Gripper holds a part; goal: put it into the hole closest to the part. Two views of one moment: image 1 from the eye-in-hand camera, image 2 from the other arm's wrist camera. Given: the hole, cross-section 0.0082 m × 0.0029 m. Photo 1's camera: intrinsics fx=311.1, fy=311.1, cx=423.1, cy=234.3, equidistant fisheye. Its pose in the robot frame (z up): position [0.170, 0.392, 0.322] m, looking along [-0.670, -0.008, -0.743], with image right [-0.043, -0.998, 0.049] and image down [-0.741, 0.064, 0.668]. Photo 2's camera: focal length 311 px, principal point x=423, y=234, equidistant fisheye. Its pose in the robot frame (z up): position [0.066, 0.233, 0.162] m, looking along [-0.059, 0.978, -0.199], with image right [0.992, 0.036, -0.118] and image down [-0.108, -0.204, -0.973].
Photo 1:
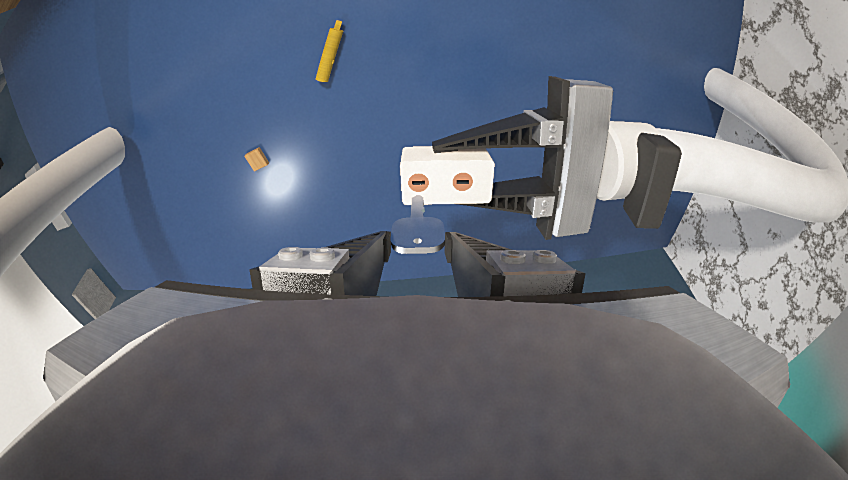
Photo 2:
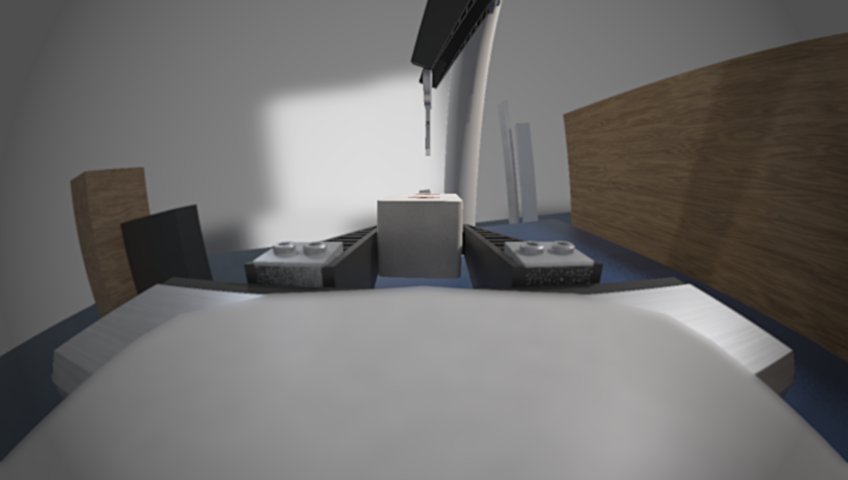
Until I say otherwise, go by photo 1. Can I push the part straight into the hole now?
Yes. It's lined up and straight, so guide it straight in.
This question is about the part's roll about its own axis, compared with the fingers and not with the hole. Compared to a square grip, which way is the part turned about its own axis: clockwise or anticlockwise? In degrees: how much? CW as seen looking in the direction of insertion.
3° anticlockwise
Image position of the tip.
x=418, y=196
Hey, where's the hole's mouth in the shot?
x=418, y=182
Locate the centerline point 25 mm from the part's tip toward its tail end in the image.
x=418, y=219
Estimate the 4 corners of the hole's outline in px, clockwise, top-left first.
x=412, y=181, x=424, y=180, x=424, y=184, x=412, y=184
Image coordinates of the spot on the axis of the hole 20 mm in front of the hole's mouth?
x=418, y=197
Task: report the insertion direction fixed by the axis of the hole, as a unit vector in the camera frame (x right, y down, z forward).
[-0.01, -0.57, 0.82]
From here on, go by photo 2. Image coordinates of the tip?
x=427, y=155
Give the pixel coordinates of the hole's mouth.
x=427, y=194
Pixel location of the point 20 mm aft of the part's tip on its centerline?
x=427, y=117
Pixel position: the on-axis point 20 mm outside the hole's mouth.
x=427, y=155
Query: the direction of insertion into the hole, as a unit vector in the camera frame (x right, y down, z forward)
[0.00, 0.98, 0.17]
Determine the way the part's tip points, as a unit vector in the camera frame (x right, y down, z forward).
[0.00, 0.99, 0.17]
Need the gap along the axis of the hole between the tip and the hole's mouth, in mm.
19.9
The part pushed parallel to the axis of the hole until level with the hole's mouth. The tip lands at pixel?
x=427, y=194
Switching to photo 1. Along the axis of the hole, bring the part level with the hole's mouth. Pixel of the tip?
x=418, y=182
